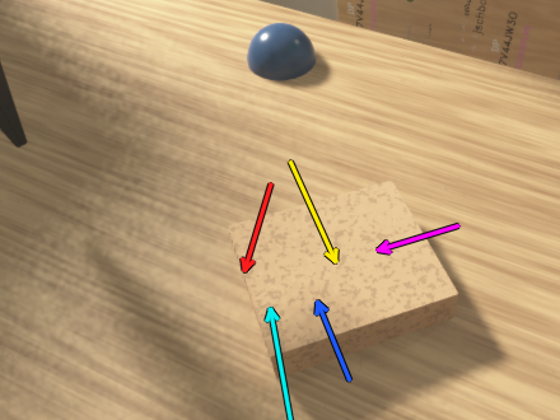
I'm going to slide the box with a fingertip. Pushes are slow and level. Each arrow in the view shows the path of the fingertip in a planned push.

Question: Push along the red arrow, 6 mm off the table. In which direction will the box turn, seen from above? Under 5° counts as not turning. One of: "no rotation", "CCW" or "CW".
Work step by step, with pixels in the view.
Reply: The push goes from (270, 184) to (244, 270).
In the view, it goes mostly down.
The center of mass is at (338, 271). Projected to the push's height, it's at (339, 276).
The push's line passes left of the center of mass.
Pushing down, left of the center of mass, turns it counterclockwise.
Answer: CCW
